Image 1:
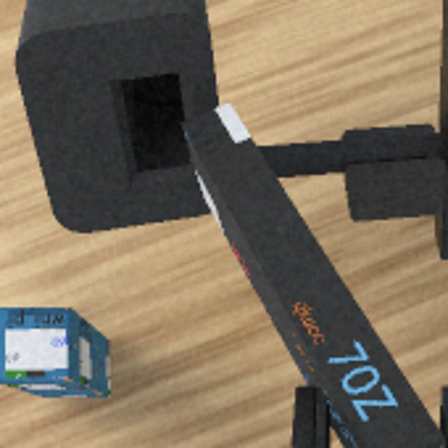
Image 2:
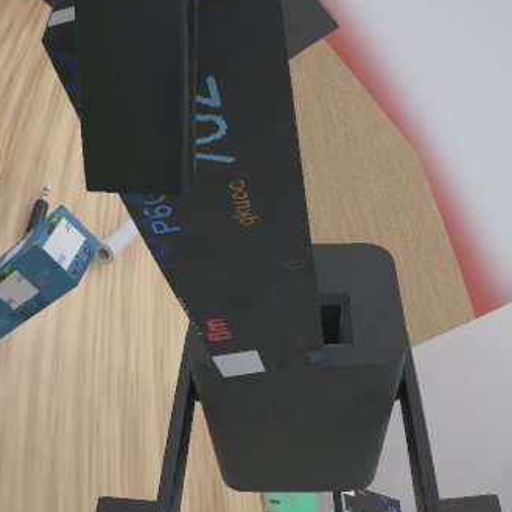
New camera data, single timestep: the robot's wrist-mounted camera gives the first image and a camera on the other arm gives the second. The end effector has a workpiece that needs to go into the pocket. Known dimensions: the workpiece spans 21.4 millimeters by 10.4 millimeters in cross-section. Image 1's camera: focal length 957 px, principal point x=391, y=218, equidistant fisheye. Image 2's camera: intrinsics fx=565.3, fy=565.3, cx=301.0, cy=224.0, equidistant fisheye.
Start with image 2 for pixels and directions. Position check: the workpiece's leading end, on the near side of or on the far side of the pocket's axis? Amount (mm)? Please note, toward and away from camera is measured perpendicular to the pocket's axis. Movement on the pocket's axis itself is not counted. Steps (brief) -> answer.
Image 2: leading end at x=272, y=348, pocket at x=293, y=318
Image 1: leading end at x=215, y=149, pocket at x=157, y=129
Let g be the gap along the axis, d the offset away from image 2's camera, and s the offset to the right in image 2
s ≈ -4.9 mm
In image 2 it looks -6.2 mm out along the axis: 0.64 g + 0.77 d + 0.02 s = -6.2
In image 1 it looks 11.5 mm across the axis (right is positive): -0.99 d - 0.13 s = 11.5
Solving: g = 3.7 mm, d = -11.0 mm
=> near side, 11.0 mm
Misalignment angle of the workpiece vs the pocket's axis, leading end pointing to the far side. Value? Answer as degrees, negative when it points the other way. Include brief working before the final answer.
If it were straight, the workpiece would be seen about 37° from end-on
It's seen about 23° from end-on
Its tail end leans 37 - 23 = 14° to the near side, so its leading end points to the far side
=> +14
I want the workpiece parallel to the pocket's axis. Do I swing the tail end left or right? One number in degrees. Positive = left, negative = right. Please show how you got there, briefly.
Leading end at x=272, y=348
50 mm back along its center line: x=226, y=208
If it were straight, that would be at x=260, y=146
The difference has a component of 33.0 px left
At about 6.94 px/mm, that's 33.0 / 6.94 = 4.8 mm
Its tail end leans asin(4.8 / 50) = 6° that way, so its leading end points right
=> -6
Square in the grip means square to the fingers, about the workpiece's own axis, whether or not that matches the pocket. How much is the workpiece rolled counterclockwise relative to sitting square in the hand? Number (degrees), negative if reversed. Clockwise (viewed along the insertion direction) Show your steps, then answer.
Across its leading end, its midline runs from x=226, y=355 to x=318, y=340
Square in the fingers, that would run from x=226, y=351 to x=319, y=344
So it's rolled about 5° counterclockwise
=> +5
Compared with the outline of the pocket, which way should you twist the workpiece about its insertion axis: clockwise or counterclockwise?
Twist it clockwise.
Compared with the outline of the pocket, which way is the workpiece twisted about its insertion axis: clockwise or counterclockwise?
It's twisted counterclockwise.
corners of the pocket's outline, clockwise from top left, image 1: x=120, y=86, x=178, y=77, x=192, y=170, x=137, y=178
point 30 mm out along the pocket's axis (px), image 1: x=163, y=223
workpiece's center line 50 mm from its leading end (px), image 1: x=317, y=323
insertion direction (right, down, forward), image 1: [-0.23, -0.63, 0.74]
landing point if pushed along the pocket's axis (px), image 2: x=272, y=358
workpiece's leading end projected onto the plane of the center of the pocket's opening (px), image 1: x=213, y=139
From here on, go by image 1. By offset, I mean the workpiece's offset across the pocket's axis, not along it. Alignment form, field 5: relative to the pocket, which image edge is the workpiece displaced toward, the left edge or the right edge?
Right edge
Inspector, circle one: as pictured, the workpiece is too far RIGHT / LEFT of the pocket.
Right
